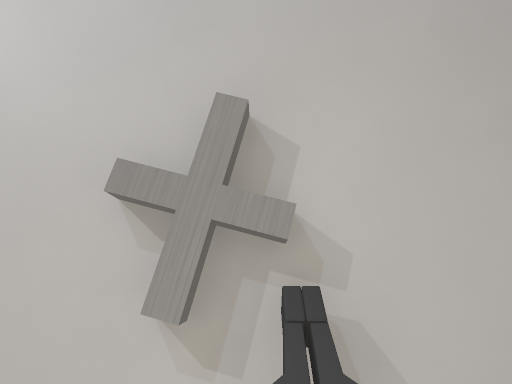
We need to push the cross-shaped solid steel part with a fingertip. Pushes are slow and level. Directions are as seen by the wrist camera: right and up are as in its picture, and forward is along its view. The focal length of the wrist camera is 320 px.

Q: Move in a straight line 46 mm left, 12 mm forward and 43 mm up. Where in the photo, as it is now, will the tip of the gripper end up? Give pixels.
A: (189, 190)

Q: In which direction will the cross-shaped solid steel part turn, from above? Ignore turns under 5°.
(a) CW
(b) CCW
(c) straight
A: c

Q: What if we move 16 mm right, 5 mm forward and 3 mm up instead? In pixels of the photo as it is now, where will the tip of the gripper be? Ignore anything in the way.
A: (336, 288)
